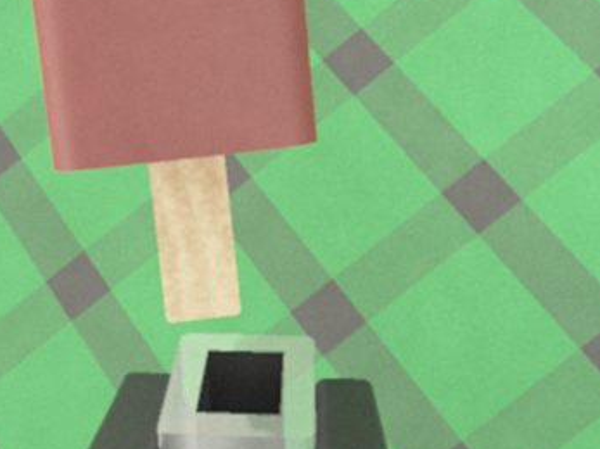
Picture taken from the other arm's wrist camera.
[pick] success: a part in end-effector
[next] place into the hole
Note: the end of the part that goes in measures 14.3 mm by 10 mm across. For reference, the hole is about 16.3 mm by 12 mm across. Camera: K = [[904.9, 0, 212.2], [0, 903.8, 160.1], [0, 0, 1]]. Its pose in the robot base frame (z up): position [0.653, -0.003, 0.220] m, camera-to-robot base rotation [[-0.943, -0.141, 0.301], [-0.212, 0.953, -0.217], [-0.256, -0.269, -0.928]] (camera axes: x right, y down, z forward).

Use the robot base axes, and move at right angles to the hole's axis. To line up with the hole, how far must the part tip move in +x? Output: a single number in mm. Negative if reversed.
-5.0

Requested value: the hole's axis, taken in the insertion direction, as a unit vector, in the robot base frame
[-0.06, 0.81, -0.58]

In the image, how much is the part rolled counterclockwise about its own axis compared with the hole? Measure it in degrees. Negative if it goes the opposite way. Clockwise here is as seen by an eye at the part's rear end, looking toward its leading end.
10.0

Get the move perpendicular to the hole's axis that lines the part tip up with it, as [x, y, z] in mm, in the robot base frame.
[-5.0, -1.5, -1.5]

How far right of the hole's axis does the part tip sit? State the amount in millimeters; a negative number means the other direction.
-5.5

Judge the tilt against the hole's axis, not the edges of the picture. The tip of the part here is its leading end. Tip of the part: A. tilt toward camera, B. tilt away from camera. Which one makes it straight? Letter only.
B

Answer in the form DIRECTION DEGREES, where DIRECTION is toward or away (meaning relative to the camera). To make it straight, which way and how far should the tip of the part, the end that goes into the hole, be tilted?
away 13.3

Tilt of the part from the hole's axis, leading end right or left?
Right

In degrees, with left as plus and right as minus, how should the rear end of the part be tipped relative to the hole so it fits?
-4.0°

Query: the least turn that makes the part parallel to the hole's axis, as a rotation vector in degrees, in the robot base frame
[-11, -5, -6]

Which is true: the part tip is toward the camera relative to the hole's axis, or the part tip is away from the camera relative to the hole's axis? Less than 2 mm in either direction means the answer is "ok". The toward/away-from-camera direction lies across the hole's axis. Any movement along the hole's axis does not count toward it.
ok
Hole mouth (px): (241, 380)
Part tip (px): (201, 304)
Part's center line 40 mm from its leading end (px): (170, 24)
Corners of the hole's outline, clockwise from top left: (207, 349), (284, 351), (280, 415), (195, 412)
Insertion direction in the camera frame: [0.03, 0.94, 0.35]
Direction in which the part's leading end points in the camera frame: [0.11, 0.99, 0.12]

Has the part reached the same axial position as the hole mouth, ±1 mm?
No
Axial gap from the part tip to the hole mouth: 13.2 mm
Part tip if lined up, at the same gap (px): (239, 302)
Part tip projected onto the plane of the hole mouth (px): (205, 382)
